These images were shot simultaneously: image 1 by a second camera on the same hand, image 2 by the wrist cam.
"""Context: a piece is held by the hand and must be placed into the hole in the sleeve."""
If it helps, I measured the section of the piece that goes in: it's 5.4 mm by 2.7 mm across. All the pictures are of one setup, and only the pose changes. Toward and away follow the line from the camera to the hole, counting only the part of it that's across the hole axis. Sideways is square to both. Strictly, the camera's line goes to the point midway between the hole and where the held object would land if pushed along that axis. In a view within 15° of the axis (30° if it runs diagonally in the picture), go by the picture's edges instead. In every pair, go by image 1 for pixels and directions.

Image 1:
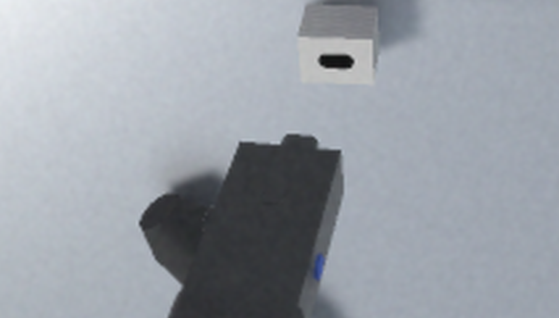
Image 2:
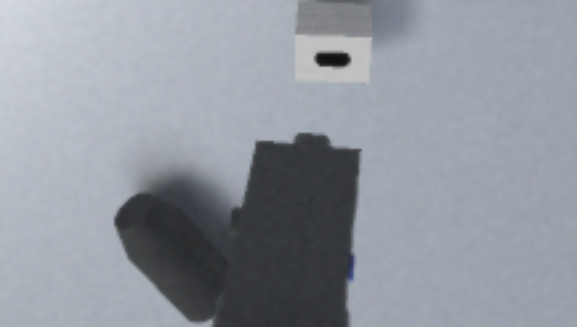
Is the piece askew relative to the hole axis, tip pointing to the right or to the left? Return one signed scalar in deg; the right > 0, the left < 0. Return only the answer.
3.9
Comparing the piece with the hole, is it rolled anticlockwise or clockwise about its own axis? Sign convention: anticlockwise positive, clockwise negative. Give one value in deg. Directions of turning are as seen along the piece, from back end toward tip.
0.0

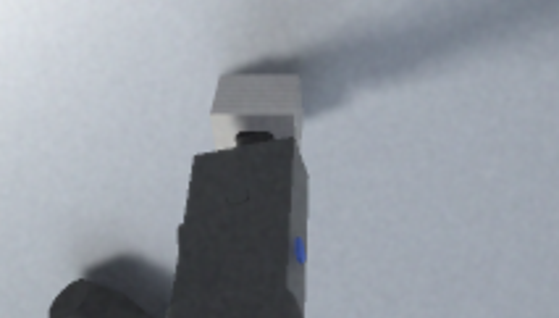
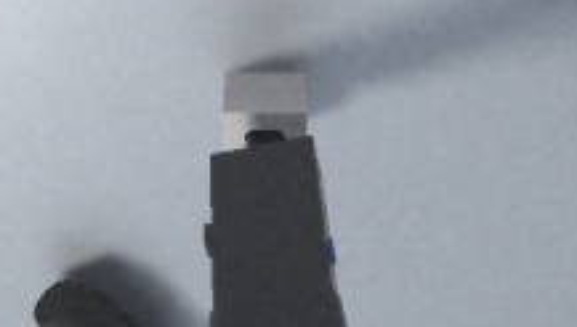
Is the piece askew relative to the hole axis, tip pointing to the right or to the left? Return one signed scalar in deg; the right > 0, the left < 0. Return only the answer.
-3.6
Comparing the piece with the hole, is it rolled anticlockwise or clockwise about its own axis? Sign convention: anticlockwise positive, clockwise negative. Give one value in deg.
10.7

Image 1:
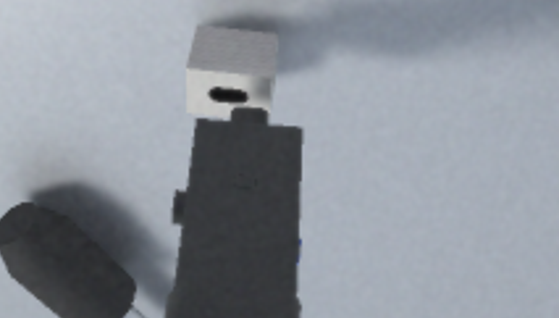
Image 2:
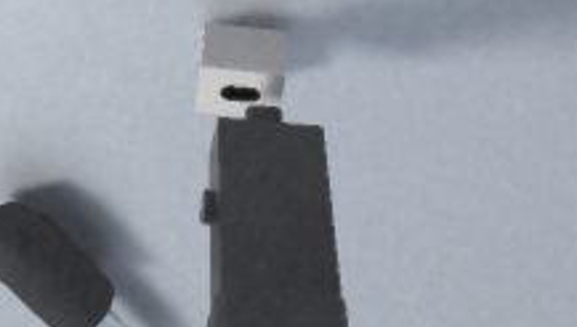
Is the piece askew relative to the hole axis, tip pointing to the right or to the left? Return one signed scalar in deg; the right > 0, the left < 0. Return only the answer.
-4.1
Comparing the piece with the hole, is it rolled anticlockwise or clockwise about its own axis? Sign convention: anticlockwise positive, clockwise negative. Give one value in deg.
-3.5

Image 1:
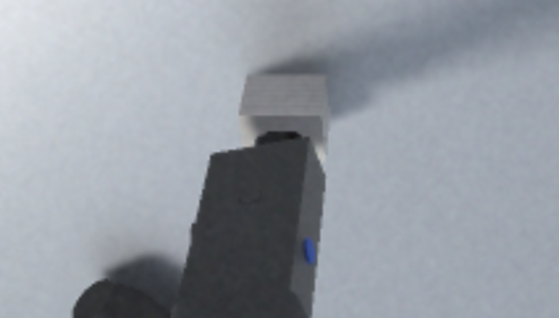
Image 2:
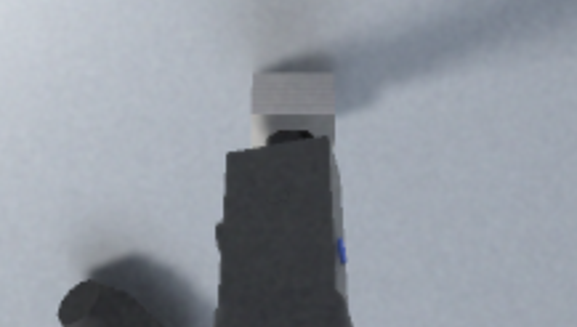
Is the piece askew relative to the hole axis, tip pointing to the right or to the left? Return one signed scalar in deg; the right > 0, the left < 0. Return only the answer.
0.0
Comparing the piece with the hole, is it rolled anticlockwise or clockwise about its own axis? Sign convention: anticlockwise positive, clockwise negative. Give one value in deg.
13.2

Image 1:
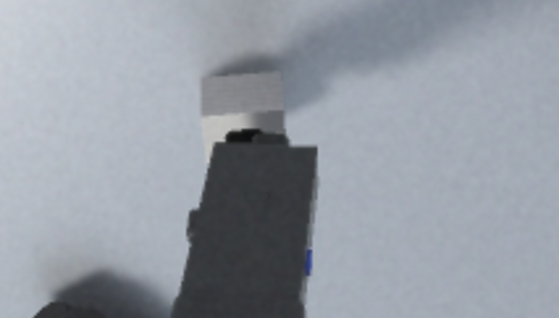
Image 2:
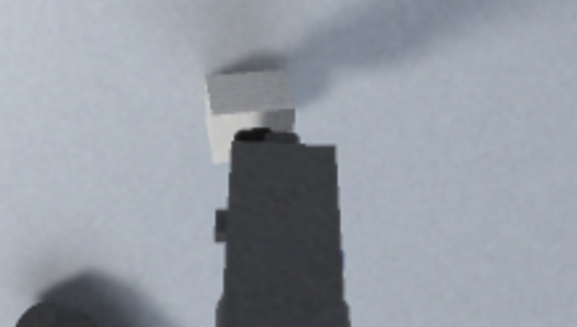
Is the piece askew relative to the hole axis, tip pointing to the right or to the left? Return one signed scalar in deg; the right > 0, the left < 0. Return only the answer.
9.4
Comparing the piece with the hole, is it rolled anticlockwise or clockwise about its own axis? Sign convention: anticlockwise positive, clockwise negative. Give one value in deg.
-1.9

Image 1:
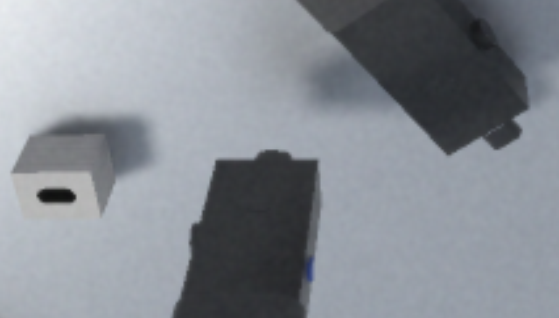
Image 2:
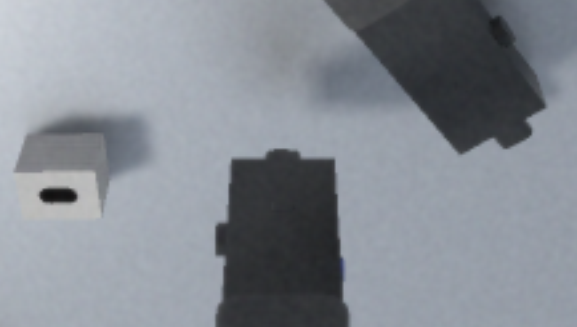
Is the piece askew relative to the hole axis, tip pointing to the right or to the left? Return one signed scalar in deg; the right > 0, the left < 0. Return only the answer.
0.0
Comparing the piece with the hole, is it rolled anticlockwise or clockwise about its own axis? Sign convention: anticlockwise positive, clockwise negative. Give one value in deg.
-1.3
